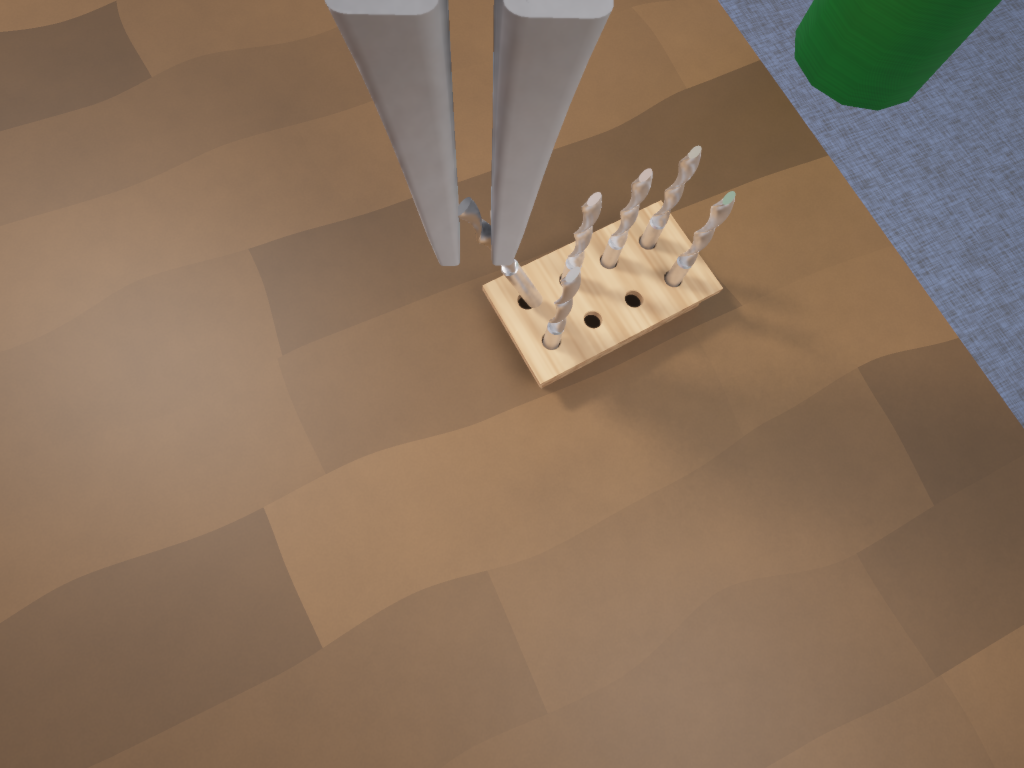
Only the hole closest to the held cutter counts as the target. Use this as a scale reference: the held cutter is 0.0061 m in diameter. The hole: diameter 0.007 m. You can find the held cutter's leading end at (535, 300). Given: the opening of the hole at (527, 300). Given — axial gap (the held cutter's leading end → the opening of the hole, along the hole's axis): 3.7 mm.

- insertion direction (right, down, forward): [-0.05, 0.29, 0.96]
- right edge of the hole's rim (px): (536, 302)
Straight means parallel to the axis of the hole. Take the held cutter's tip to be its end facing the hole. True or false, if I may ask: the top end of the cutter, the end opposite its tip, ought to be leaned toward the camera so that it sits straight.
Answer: False
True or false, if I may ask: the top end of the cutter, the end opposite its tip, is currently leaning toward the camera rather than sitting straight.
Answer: True
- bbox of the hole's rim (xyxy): [518, 292, 536, 309]
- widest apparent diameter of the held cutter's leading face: 13 px
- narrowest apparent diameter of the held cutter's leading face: 12 px
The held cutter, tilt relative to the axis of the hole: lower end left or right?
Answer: right
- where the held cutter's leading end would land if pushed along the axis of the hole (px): (534, 304)
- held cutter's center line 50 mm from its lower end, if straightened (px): (550, 227)
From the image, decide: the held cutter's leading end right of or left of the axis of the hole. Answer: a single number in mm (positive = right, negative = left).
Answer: 3.0
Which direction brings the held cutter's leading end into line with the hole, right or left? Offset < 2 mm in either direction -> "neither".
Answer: left
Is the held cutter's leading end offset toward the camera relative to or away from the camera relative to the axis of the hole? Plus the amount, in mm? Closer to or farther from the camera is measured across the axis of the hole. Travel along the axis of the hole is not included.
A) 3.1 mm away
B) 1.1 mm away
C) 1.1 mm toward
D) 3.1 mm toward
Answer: C
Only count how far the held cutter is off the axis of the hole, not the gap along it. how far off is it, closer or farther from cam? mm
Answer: closer, 1.1 mm
